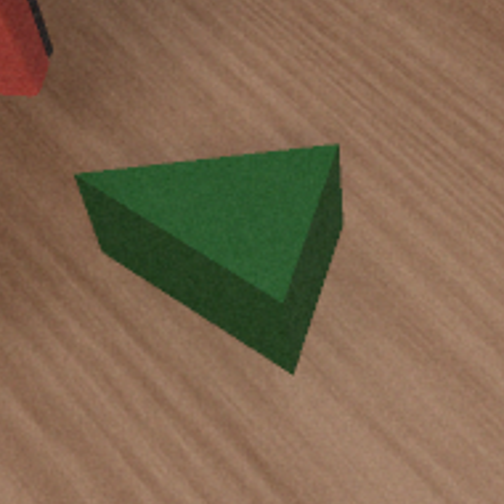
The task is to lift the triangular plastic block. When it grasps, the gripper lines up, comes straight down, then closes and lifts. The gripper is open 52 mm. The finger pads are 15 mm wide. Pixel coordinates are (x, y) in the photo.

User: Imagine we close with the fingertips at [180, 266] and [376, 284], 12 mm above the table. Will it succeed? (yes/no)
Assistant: no
